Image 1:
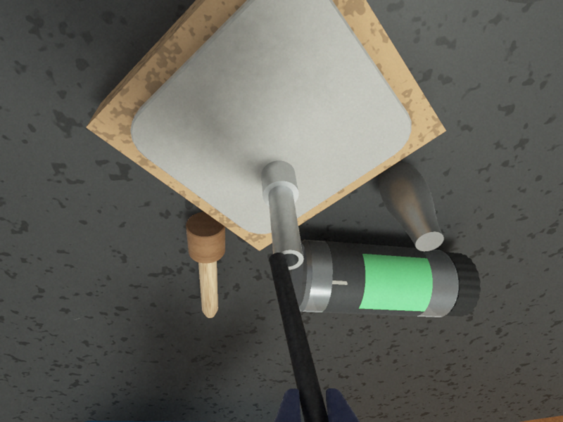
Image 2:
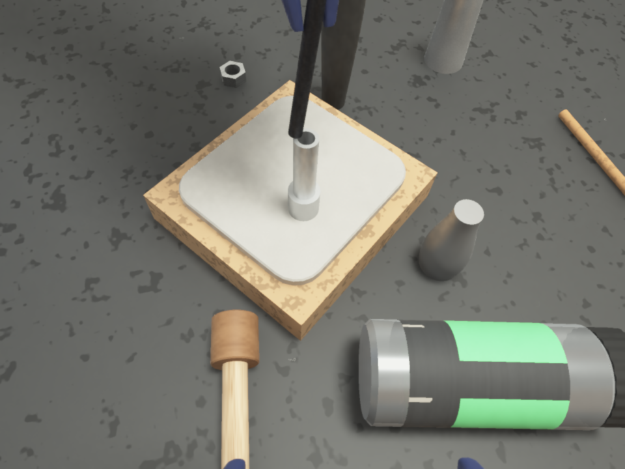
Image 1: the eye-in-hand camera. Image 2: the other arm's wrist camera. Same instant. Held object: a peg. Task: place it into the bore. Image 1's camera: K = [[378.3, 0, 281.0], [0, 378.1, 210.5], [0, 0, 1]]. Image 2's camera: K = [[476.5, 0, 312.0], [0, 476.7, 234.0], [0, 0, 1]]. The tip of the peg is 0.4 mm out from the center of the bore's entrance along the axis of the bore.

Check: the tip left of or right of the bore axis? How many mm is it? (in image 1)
3.3 mm left

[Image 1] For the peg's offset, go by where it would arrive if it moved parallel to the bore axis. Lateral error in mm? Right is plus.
-3.3 mm

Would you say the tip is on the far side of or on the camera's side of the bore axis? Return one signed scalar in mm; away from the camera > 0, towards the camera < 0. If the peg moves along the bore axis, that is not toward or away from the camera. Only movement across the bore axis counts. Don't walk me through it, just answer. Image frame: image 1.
-2.3

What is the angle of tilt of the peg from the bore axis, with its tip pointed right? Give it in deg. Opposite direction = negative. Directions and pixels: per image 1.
-6

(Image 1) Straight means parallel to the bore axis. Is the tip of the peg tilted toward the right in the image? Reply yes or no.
no

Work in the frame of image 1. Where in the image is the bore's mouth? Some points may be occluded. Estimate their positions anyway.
(288, 260)

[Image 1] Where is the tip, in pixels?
(277, 257)

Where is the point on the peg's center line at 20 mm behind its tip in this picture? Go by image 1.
(291, 315)

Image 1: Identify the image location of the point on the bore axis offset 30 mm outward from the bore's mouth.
(300, 355)

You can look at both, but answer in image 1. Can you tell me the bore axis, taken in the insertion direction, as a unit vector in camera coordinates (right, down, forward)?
[-0.08, -0.67, 0.74]

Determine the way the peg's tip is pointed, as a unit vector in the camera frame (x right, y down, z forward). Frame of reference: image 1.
[-0.19, -0.65, 0.74]

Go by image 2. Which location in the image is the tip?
(295, 134)

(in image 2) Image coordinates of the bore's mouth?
(306, 138)

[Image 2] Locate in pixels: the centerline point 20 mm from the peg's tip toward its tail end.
(302, 87)

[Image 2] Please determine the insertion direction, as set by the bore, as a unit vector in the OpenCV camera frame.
[-0.04, 0.50, 0.86]

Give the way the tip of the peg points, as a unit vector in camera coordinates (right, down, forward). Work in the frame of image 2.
[-0.14, 0.53, 0.84]

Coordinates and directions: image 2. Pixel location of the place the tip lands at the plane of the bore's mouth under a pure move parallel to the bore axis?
(295, 134)

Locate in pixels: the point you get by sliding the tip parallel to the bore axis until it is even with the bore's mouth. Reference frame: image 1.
(276, 256)

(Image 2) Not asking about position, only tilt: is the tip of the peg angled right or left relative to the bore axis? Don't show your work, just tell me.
Left

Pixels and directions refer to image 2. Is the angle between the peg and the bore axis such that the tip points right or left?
Left
